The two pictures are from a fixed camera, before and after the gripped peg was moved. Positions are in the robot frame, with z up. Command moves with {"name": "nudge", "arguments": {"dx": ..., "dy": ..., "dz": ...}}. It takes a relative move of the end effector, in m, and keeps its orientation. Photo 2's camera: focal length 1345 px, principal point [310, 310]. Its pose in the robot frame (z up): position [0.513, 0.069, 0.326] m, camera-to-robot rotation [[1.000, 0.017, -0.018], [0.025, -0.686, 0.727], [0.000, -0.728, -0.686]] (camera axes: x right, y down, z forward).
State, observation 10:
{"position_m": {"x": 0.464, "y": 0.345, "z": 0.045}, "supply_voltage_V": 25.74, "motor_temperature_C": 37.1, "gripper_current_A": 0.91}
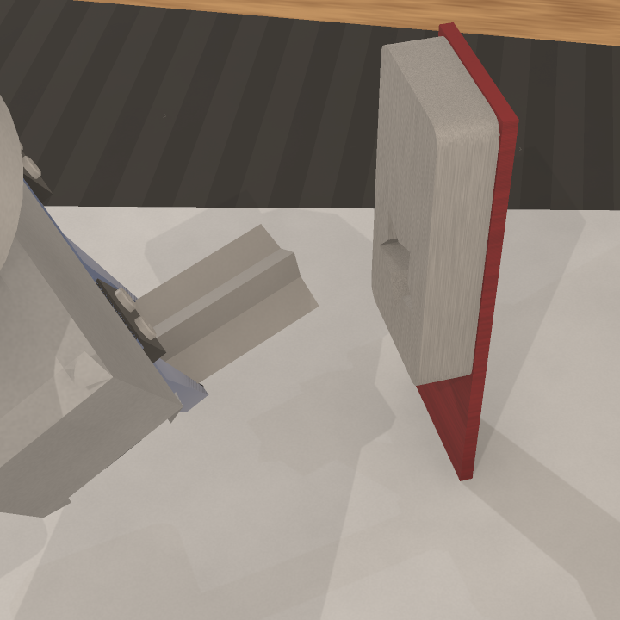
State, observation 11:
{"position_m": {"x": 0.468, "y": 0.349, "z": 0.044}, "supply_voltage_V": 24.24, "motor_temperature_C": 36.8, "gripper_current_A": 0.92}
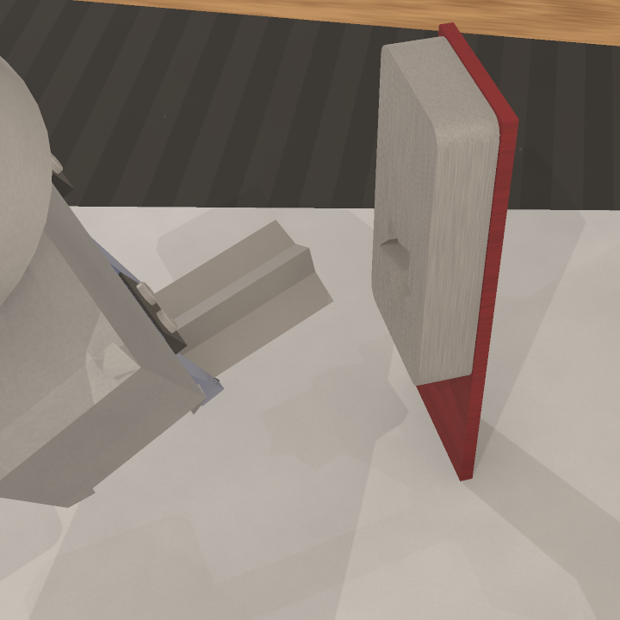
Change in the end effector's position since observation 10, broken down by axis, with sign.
{"x": 0.004, "y": 0.004, "z": -0.001}

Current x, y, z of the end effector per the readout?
{"x": 0.468, "y": 0.349, "z": 0.044}
